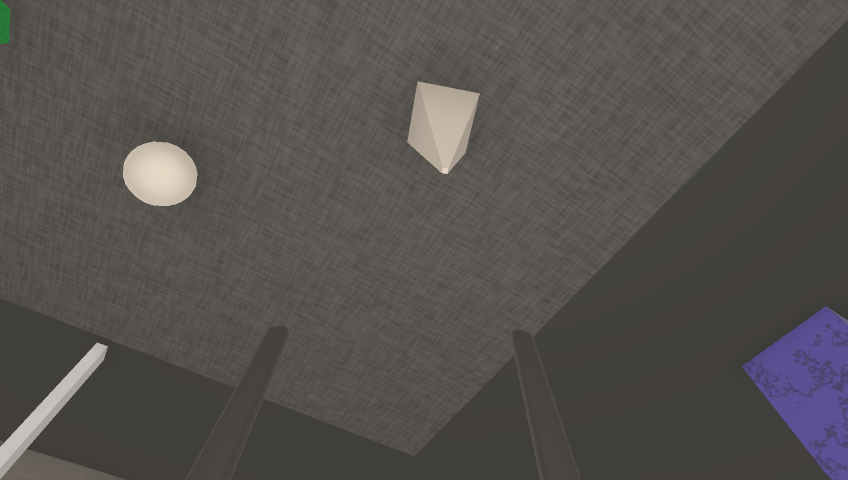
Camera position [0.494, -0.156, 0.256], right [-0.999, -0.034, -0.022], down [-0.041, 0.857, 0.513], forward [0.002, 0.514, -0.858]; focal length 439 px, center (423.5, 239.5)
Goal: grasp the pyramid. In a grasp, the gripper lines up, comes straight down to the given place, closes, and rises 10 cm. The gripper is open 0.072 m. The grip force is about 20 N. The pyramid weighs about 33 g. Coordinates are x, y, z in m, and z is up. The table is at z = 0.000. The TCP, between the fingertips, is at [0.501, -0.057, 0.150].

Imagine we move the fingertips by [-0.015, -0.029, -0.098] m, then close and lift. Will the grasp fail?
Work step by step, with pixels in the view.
Open fingertips: [371, 147] and [521, 148]
Their height above the table: 0.053 m
Way in: clear.
The fingers overlap it by 0.028 m from their tips.
Width at the pads: 0.014 m
Once gripped, the pads press on it about 15° from head-on.
Weight: about 33 g
Center of mass: [442, 129], 0.001 m horizontally from the middle of where it's gripped
The pads can hold that.
Answer: No.

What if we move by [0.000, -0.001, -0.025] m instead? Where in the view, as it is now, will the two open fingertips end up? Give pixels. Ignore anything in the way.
[307, 281] and [501, 284]

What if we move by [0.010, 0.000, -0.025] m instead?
[282, 283] and [475, 286]
